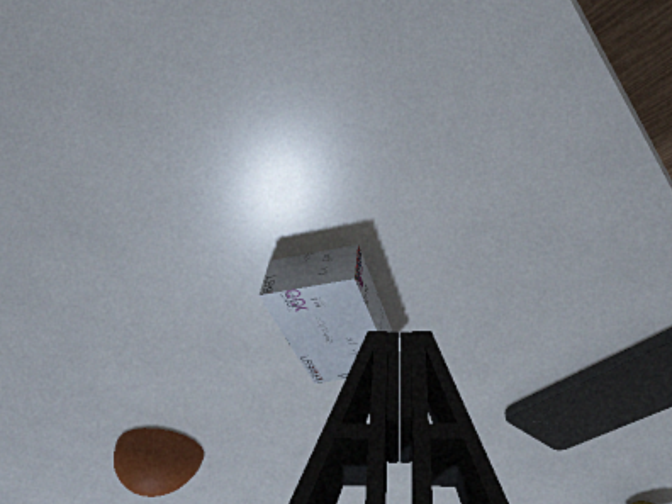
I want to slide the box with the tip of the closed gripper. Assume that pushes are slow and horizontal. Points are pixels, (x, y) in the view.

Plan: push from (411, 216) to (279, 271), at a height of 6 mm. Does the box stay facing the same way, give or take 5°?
No
